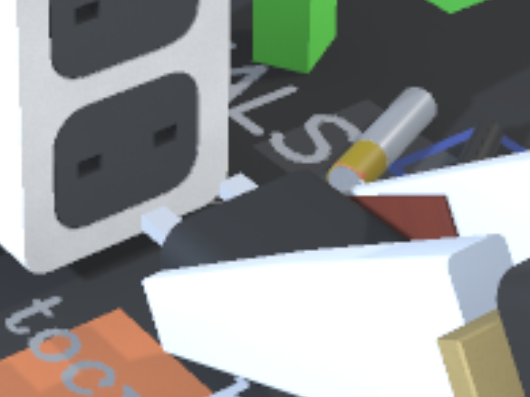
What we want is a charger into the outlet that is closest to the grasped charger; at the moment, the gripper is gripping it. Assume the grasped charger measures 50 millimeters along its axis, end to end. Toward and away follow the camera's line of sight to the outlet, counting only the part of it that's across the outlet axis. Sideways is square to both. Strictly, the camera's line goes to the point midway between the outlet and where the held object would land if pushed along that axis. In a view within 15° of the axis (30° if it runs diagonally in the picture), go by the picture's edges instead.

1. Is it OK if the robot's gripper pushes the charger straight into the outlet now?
Yes. It's lined up and straight, so guide it straight in.
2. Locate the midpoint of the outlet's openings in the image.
(127, 150)
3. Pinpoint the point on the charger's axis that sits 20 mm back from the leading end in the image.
(245, 243)
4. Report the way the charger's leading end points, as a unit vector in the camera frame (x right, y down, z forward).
[-0.56, -0.33, 0.76]
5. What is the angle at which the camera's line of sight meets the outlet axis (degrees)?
47°
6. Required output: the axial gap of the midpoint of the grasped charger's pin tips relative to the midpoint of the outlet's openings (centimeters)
2.47 cm
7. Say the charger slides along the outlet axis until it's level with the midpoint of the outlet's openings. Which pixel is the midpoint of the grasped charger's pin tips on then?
(127, 150)
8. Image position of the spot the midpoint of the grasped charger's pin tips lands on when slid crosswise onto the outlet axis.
(190, 200)
